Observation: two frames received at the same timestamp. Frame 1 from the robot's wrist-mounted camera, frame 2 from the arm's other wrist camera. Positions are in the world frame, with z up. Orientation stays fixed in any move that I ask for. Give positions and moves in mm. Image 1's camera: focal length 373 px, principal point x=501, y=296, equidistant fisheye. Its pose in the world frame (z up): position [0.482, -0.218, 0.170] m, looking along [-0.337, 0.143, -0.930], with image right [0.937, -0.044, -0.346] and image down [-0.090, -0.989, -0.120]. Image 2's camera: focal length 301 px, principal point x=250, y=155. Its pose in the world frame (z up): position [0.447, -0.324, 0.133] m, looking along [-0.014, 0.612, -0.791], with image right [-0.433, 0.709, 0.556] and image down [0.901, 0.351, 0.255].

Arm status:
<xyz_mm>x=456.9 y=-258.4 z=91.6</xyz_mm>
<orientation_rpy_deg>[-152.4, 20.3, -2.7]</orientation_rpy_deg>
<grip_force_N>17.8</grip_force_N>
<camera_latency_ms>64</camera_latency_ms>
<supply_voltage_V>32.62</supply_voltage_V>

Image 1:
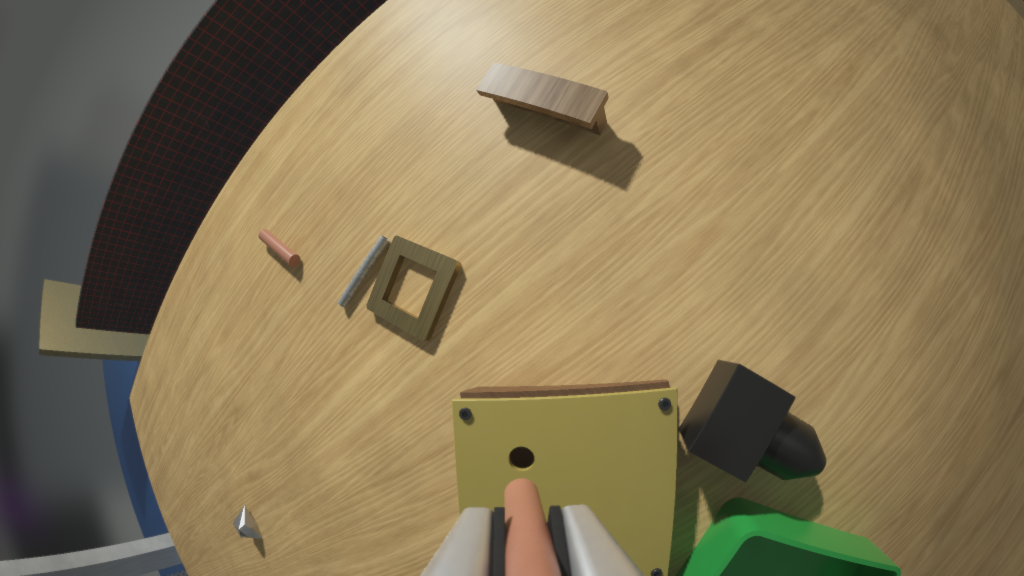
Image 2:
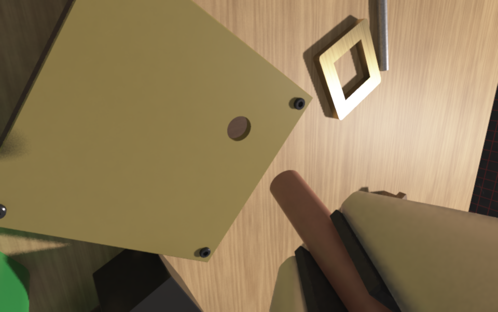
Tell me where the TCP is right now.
x=456.9 y=-258.4 z=91.6

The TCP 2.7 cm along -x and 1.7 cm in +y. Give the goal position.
x=429.9 y=-241.4 z=91.6
